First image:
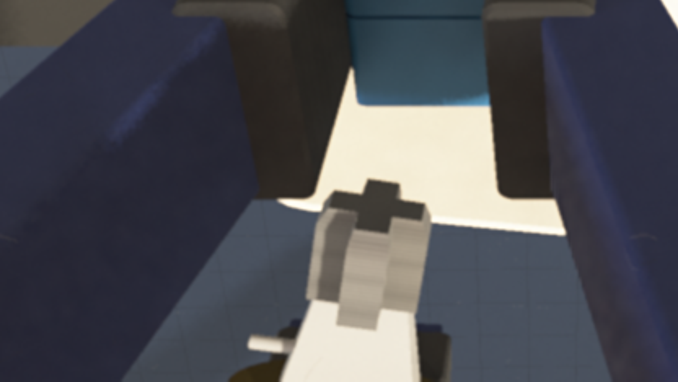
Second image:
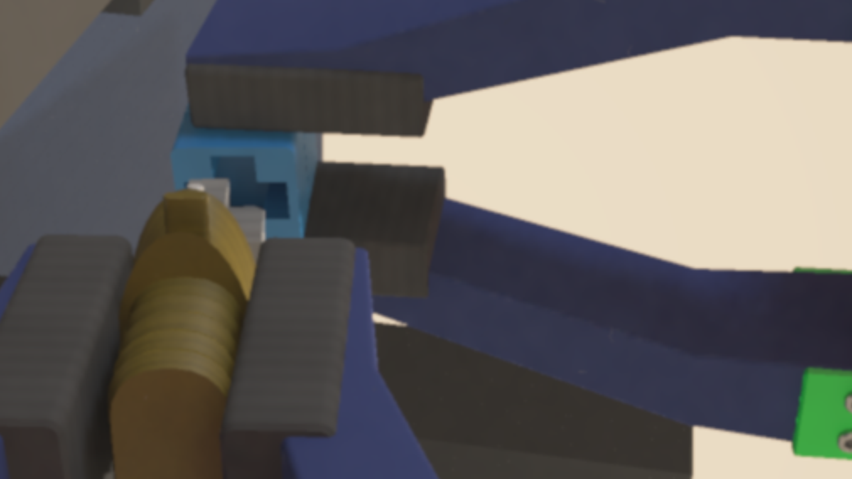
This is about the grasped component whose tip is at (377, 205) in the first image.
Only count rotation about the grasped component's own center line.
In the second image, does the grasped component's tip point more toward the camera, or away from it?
Away
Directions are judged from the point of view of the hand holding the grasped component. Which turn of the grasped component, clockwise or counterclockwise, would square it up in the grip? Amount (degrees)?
0 degrees
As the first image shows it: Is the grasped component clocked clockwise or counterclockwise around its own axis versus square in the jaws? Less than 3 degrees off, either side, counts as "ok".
ok
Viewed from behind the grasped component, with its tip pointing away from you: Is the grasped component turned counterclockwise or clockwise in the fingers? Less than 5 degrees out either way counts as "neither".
neither
